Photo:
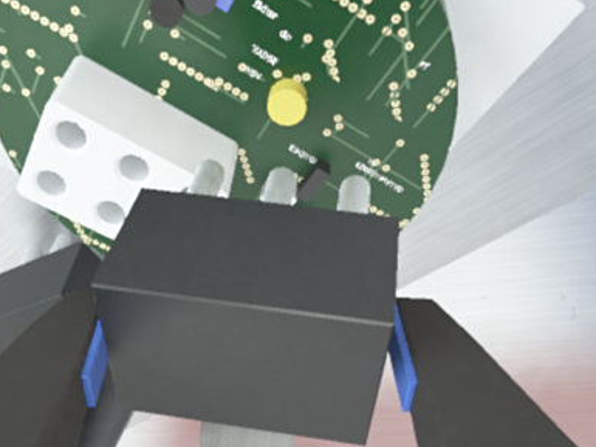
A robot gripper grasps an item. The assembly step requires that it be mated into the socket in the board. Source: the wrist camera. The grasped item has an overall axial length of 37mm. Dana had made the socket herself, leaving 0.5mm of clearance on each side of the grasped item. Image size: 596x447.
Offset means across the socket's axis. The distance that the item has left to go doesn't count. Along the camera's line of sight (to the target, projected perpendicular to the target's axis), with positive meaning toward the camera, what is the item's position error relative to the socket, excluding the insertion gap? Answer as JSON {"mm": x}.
{"mm": 12}

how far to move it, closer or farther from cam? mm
farther, 12 mm

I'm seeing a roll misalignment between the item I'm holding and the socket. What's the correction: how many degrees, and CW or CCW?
29° CW

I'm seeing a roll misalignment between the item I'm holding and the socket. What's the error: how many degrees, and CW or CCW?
29° CCW

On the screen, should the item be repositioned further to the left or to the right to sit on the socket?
It should be repositioned further to the left.

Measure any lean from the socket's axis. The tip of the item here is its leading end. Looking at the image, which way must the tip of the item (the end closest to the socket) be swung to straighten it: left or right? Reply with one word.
left

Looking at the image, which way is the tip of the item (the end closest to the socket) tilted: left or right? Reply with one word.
right
